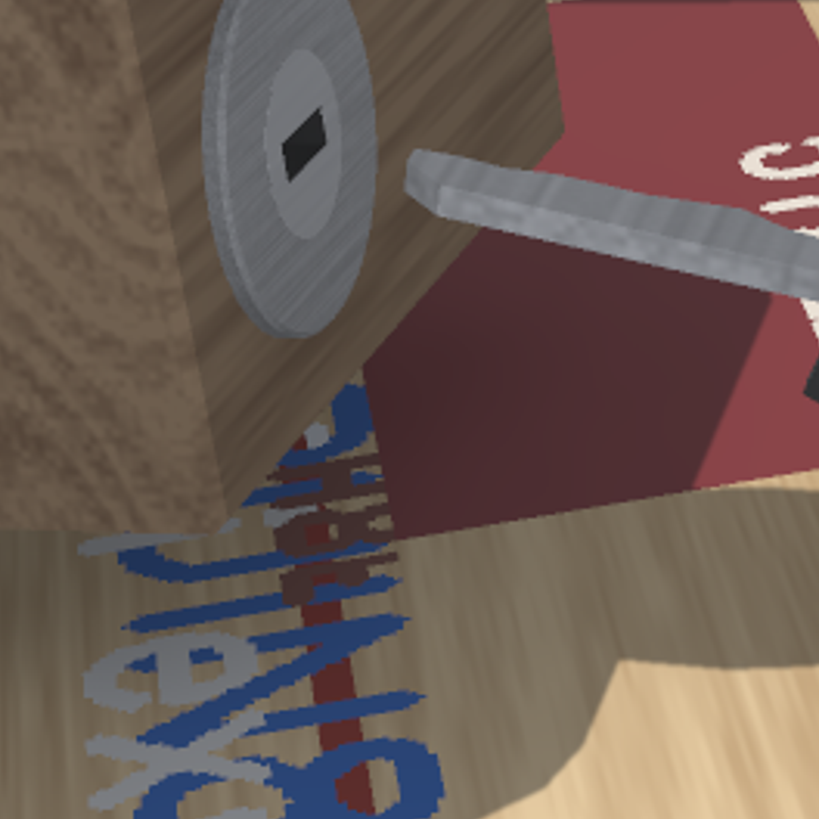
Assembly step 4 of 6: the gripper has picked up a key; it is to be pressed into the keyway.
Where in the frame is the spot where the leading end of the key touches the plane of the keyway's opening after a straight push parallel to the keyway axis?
(296, 169)
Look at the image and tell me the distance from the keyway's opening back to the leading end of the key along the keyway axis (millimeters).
8.4 mm
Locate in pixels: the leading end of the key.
(410, 169)
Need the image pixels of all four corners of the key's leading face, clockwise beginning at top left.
(415, 148), (412, 178), (404, 191), (407, 160)
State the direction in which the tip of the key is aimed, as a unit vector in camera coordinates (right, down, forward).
[-0.97, -0.24, 0.10]
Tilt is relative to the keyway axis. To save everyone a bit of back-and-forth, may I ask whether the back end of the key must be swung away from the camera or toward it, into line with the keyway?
Toward
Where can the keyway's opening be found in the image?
(304, 144)
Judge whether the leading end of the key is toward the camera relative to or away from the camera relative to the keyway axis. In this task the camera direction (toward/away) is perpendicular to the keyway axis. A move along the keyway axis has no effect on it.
Toward
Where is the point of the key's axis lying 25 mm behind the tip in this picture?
(765, 250)
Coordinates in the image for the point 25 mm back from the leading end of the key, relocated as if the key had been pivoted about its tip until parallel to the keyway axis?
(759, 170)
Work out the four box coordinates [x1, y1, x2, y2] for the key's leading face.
[404, 148, 415, 191]
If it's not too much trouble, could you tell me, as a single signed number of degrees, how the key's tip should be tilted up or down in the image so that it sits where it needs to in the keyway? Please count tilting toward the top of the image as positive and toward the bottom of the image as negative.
-12°
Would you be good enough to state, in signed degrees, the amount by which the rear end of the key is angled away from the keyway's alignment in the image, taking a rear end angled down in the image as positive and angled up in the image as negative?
+12°
